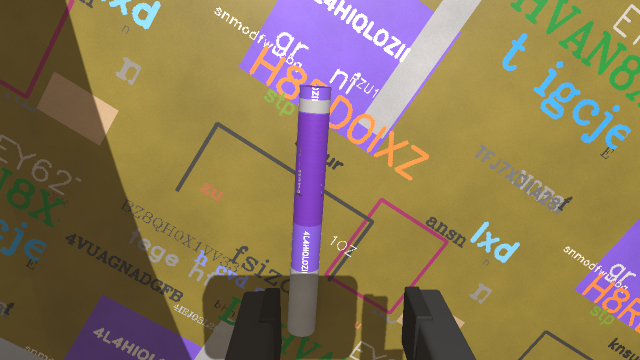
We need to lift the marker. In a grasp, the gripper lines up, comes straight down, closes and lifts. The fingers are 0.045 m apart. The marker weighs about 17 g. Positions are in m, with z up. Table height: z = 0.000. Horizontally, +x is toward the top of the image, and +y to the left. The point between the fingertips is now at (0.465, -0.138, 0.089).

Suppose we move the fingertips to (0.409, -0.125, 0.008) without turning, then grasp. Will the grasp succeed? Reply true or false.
true
